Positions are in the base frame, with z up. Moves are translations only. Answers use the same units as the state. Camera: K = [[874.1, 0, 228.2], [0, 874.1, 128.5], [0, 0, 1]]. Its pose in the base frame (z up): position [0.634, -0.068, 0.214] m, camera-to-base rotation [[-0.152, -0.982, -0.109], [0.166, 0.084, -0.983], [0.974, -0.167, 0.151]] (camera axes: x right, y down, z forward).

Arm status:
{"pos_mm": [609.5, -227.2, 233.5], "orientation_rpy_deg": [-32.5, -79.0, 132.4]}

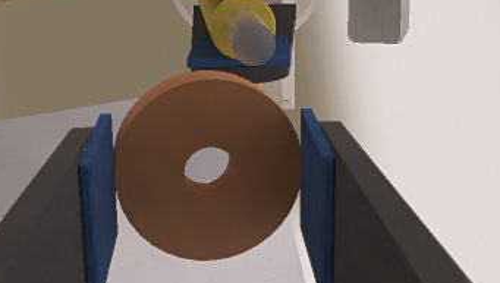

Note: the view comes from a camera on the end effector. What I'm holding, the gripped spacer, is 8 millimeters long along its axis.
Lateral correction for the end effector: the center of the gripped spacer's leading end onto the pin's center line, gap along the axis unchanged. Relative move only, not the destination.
[18.5, 4.6, 12.7]
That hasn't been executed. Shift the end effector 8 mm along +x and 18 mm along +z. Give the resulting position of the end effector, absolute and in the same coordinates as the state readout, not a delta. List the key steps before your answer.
Now at [609.5, -227.2, 233.5]
Move by [8.0, 0.0, 18.0]
x: 609.5 + 8.0 = 617.5
y: -227.2 + 0.0 = -227.2
z: 233.5 + 18.0 = 251.5
=> [617.5, -227.2, 251.5]
